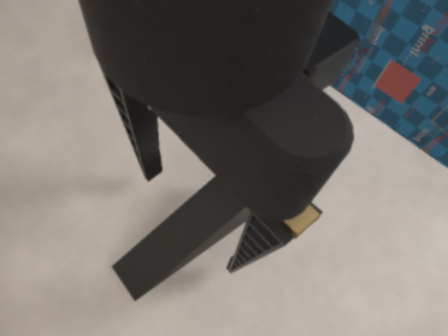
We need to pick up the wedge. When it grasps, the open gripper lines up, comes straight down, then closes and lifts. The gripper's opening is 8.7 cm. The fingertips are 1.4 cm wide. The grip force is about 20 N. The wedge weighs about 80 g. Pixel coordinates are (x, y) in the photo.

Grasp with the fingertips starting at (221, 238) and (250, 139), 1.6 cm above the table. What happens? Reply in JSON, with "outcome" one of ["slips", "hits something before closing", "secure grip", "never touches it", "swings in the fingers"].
{"outcome": "hits something before closing"}
